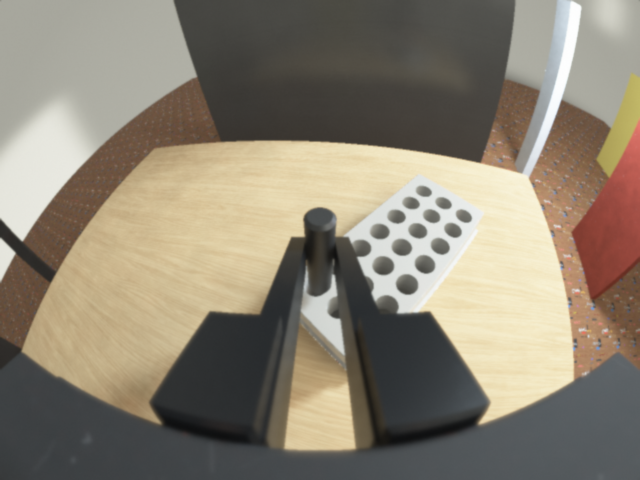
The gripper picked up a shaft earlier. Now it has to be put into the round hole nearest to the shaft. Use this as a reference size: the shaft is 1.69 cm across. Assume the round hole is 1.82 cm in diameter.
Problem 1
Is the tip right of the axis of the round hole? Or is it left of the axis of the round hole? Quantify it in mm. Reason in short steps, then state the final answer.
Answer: Tip at [320, 284], round hole at [316, 286]
Gap along the axis ≈ 8.4 mm
Pushed straight in, it lands at [321, 290]
Its miss has a component of 3.7 px right
Scale that way ≈ 1.32 px/mm
Offset = 3.7 / 1.32 = 2.8 mm
=> right, 2.8 mm
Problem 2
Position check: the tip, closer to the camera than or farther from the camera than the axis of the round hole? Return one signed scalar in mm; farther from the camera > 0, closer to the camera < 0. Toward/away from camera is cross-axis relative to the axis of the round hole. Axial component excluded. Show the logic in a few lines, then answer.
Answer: Tip at [320, 284], round hole at [316, 286]
Gap along the axis ≈ 8.4 mm
Pushed straight in, it lands at [321, 290]
Its miss has a component of 5.0 px closer to the camera
Scale that way ≈ 1.17 px/mm
Offset = 5.0 / 1.17 = 4.3 mm
=> -4.3
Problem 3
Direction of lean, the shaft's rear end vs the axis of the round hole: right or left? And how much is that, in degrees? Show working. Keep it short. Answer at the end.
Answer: Tip at [320, 284]
50 mm back along its center line: [319, 242]
If it were straight, that would be at [310, 244]
The difference has a component of 10.0 px right
At about 1.79 px/mm, that's 10.0 / 1.79 = 5.6 mm
Its rear end leans asin(5.6 / 50) = 6° that way, so its tip points left
=> right, 6 degrees
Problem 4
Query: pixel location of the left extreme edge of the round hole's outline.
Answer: [304, 288]
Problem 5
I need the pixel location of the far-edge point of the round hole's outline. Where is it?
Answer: [313, 276]
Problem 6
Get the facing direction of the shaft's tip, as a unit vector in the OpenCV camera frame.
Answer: [0.00, 0.62, 0.78]
